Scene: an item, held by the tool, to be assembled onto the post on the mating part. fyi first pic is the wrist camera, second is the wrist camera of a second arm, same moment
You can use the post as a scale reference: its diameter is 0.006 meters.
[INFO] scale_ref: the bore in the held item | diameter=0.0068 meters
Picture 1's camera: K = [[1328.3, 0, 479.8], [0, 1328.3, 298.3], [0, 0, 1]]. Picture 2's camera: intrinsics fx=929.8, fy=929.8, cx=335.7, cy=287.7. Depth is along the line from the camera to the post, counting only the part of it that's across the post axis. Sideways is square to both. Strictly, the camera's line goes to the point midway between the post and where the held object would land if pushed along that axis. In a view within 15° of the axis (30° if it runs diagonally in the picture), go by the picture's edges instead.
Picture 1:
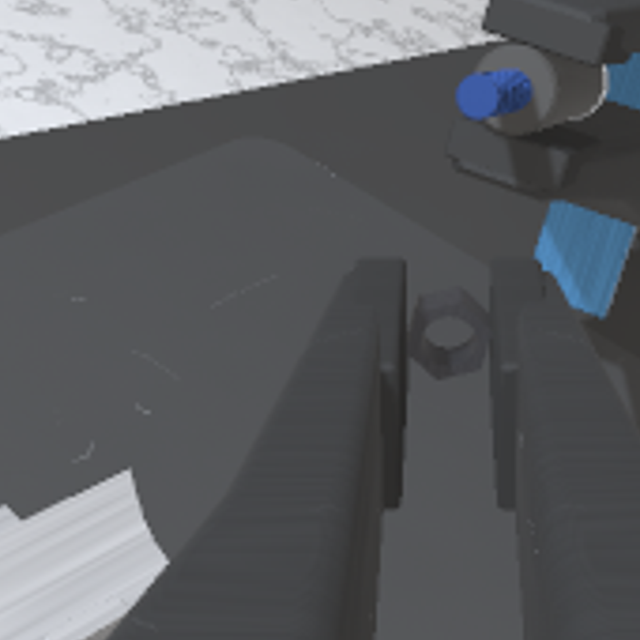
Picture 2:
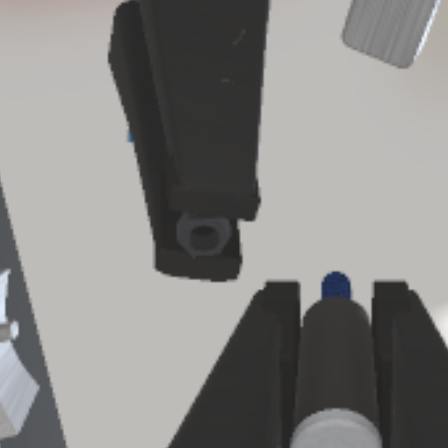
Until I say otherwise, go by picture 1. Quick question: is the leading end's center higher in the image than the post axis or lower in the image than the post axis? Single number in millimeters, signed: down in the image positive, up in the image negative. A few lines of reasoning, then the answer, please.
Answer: Leading end at [448, 323], post at [477, 96]
Gap along the axis ≈ 7.9 mm
Pushed straight on, it lands at [465, 311]
Its miss has a component of 189.2 px down in the image
Scale that way ≈ 7.74 px/mm
Offset = 189.2 / 7.74 = 24.4 mm
Answer: 24.4

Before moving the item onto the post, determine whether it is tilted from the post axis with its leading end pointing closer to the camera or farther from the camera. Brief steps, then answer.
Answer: Leading end at [448, 323]
10 mm back along its center line: [449, 360]
If it were straight, that would be at [425, 341]
The difference has a component of 11.1 px closer to the camera
At about 7.86 px/mm, that's 11.1 / 7.86 = 1.4 mm
Its tail end leans asin(1.4 / 10) = 8° that way, so its leading end points farther from the camera
Answer: Farther

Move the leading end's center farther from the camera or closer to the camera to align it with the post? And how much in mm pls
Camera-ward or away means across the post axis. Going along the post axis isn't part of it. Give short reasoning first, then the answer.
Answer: Picture 1: leading end at [448, 323], post at [477, 96]
Picture 2: leading end at [203, 238], post at [336, 284]
Let g be the gap along the axis, d the offset away from picture 1's camera, and s the offset downward in picture 1
s ≈ 24.5 mm
In picture 1 it looks 8.4 mm out along the axis: 0.26 g + 0.93 d - 0.26 s = 8.4
In picture 2 it looks 9.4 mm out along the axis: 0.4 g - 0.67 d + 0.63 s = 9.4
Solving: g = 7.8 mm, d = 13.7 mm
Answer: 13.7 mm closer
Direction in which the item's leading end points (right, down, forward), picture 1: [-0.02, -0.42, 0.91]
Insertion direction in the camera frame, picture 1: [0.26, -0.19, 0.95]
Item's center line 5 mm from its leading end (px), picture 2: [203, 223]
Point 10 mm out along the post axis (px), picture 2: [336, 265]
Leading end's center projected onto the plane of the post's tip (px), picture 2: [198, 252]

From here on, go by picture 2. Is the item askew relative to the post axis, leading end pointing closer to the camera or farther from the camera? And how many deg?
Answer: 18 degrees farther
